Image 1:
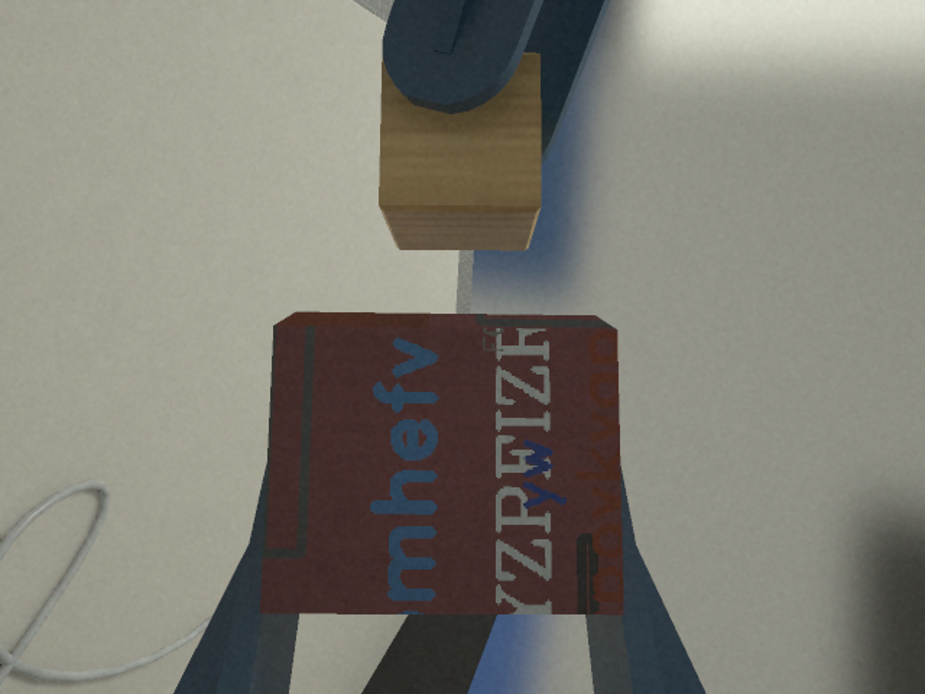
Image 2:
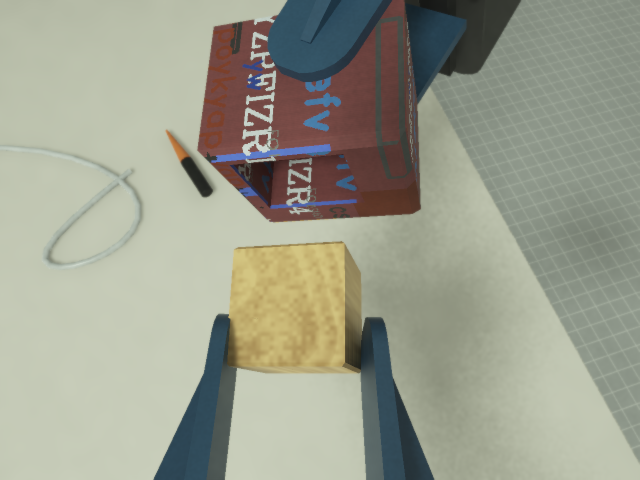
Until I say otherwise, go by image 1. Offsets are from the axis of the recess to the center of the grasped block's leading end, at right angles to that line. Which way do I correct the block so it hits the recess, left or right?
right
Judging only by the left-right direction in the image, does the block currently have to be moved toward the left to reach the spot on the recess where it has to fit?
No
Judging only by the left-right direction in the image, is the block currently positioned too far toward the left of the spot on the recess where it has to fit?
Yes
